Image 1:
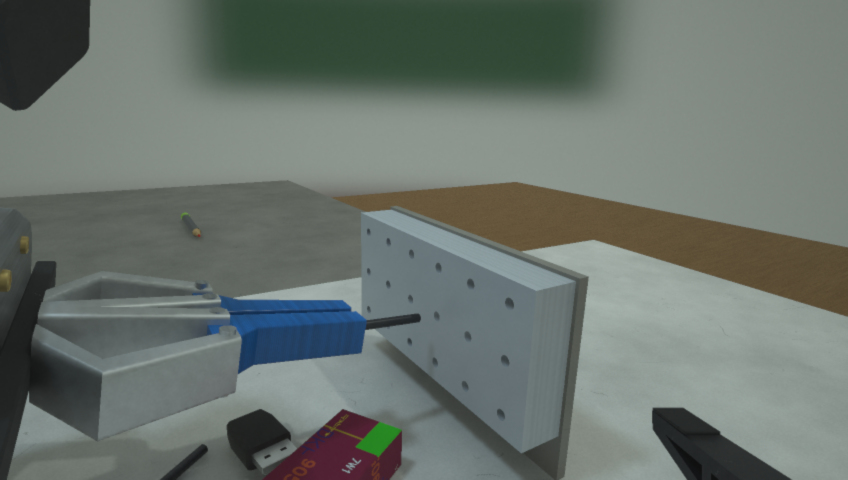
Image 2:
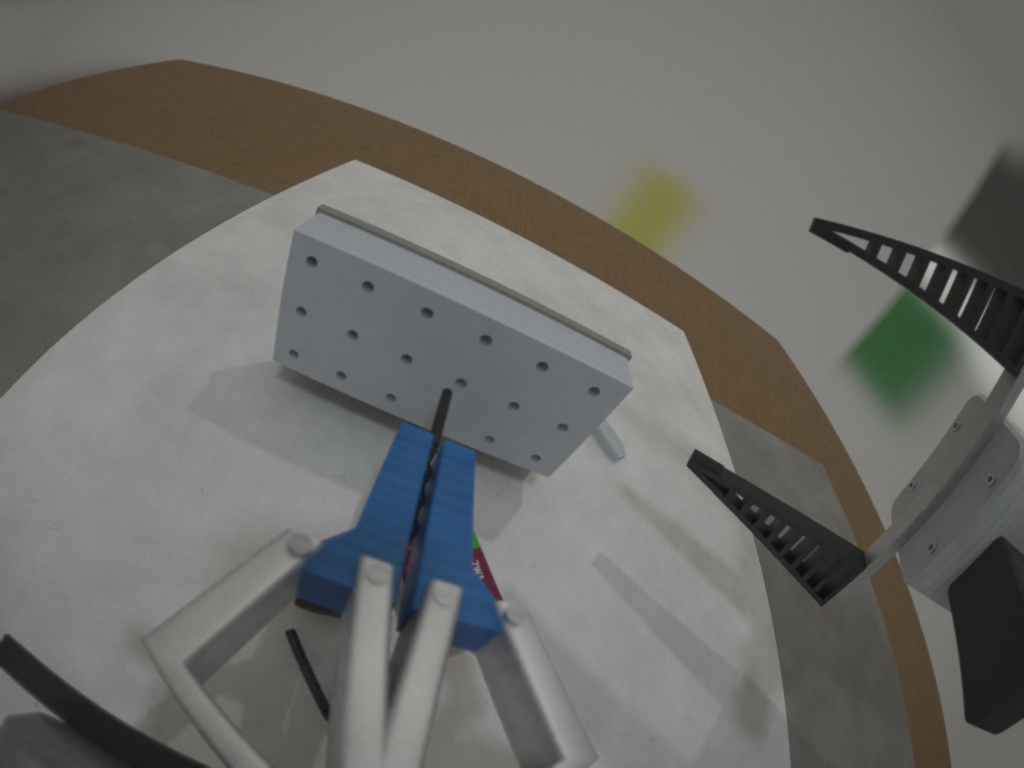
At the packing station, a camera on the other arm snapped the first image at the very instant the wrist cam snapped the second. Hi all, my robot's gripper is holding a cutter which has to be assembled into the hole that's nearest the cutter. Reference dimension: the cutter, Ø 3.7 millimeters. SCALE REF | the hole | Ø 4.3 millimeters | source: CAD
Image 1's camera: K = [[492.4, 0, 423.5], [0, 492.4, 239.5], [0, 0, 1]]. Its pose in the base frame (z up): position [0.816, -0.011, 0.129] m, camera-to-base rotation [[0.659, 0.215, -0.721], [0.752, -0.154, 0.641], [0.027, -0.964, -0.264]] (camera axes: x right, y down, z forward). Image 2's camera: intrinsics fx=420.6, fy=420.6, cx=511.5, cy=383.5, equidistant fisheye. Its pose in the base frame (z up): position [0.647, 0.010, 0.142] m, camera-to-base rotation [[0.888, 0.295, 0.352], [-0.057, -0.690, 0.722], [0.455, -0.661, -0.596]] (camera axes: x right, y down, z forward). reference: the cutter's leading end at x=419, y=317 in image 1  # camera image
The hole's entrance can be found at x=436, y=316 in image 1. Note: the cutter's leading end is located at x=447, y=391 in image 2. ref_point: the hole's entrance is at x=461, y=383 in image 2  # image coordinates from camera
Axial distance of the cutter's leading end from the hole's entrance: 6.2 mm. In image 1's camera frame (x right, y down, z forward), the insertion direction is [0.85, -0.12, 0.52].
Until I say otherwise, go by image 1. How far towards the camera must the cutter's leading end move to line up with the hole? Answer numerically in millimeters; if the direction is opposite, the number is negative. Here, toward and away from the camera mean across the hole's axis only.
3
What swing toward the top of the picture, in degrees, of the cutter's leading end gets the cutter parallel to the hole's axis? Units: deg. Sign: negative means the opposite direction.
4
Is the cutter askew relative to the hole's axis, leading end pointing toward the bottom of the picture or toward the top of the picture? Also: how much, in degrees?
down, 4°
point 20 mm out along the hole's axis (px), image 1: x=393, y=326
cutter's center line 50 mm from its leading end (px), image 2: x=416, y=509
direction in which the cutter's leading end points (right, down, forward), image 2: [0.04, -0.58, 0.82]
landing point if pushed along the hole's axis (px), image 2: x=451, y=380
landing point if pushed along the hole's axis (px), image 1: x=431, y=314
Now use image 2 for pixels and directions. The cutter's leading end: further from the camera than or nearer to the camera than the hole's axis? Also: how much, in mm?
0 mm
